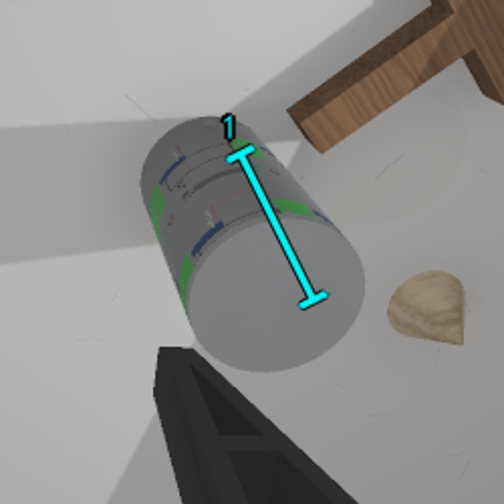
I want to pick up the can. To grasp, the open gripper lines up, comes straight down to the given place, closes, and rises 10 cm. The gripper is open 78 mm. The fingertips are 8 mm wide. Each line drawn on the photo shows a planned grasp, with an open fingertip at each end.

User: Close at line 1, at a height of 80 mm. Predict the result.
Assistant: It's held firmly, and lifts cleanly.
